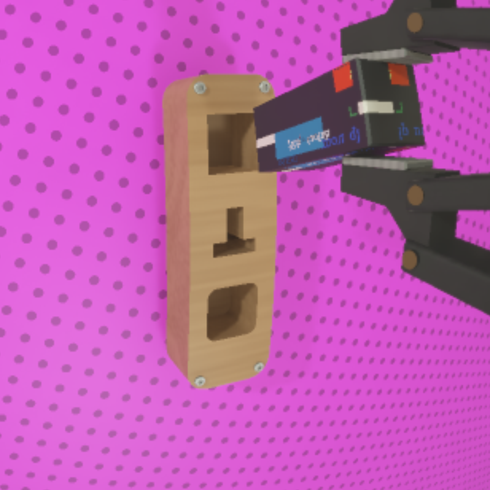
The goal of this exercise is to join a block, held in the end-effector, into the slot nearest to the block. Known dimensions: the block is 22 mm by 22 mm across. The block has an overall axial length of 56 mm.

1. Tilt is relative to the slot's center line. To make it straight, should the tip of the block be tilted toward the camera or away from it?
The tip should be tilted 2° toward the camera.
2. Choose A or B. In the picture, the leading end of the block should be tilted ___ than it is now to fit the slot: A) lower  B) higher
B
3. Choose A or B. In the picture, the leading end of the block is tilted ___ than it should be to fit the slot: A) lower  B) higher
A
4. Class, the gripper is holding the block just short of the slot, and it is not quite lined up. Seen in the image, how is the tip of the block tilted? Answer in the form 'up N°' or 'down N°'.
down 12°
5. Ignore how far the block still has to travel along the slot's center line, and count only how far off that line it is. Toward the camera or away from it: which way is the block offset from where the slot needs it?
Away
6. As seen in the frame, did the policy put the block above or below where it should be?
Above
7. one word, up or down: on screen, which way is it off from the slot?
up
